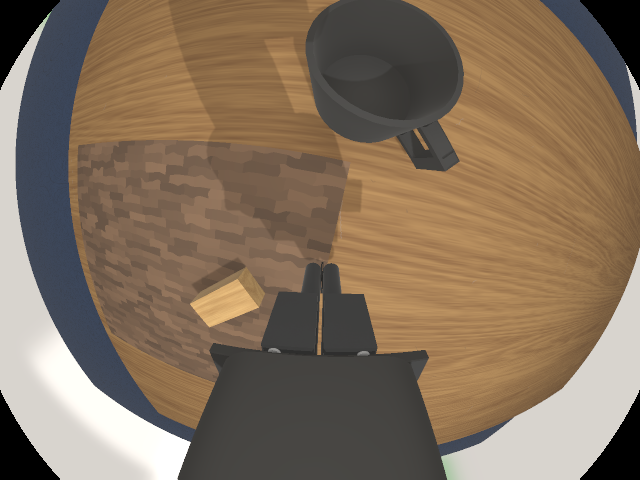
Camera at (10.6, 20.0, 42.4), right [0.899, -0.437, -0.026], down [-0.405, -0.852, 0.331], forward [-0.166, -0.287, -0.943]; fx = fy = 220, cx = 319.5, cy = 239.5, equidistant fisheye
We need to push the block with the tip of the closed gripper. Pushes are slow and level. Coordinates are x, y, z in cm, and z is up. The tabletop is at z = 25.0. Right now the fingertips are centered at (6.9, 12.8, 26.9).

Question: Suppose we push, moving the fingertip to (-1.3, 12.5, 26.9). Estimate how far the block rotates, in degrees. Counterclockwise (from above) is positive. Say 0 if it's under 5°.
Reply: -11

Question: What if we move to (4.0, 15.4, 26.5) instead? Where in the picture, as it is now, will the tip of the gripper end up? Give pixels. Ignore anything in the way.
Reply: (276, 256)

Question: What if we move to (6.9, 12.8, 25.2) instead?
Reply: (322, 262)

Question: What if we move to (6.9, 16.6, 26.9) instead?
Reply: (300, 229)

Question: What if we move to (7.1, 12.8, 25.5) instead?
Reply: (324, 262)

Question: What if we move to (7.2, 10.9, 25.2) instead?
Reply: (335, 278)
